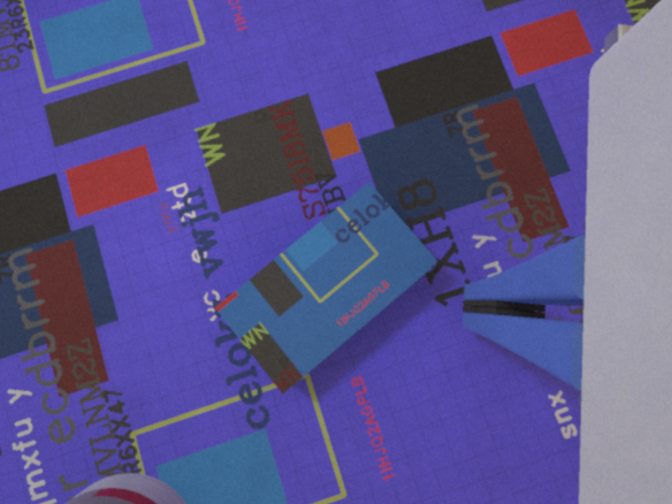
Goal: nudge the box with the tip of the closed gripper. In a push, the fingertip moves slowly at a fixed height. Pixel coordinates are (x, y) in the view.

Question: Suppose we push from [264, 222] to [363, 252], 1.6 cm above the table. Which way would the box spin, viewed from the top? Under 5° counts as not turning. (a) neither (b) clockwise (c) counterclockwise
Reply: b

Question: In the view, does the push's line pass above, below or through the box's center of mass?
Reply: Above it

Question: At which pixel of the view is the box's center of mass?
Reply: [328, 285]

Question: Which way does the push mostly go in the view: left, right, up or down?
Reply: right
